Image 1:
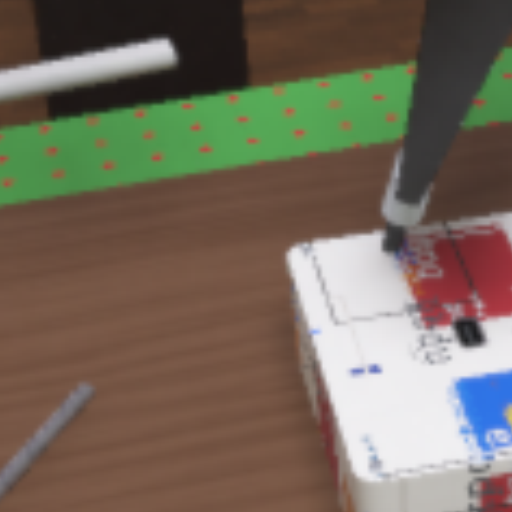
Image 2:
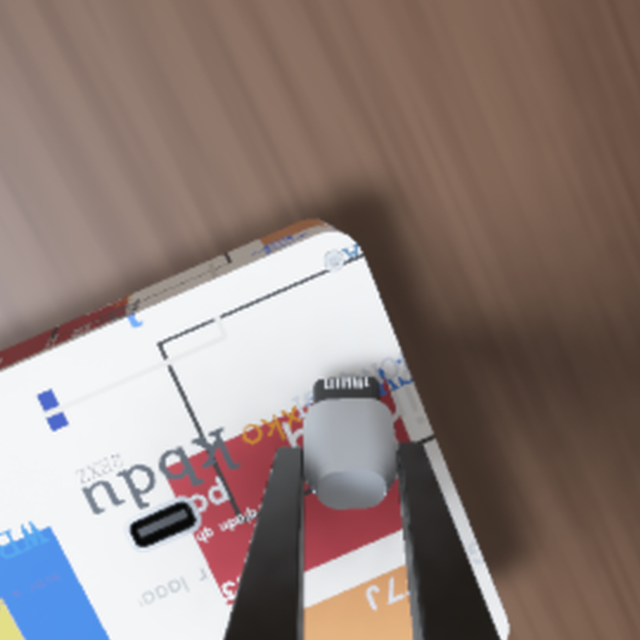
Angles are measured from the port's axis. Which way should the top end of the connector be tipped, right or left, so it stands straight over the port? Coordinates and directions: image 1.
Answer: It should be tipped left.
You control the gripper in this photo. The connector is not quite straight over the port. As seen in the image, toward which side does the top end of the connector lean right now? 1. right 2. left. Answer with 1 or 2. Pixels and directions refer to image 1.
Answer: 1
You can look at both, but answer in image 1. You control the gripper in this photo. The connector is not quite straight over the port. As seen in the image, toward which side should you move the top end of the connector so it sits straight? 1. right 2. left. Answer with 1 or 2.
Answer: 2
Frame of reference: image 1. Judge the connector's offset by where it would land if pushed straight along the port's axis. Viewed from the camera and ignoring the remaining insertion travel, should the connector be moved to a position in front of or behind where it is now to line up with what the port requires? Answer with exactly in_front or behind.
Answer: in_front
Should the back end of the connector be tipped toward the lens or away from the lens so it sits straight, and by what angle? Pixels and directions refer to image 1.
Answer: Away from the lens, 10°
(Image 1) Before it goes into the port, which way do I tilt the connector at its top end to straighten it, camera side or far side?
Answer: Far side
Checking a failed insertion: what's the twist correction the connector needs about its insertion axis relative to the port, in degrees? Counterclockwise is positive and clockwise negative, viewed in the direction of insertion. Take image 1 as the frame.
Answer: 19°
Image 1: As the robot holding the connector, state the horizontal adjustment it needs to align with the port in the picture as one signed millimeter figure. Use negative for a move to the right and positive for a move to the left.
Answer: -19.3 mm
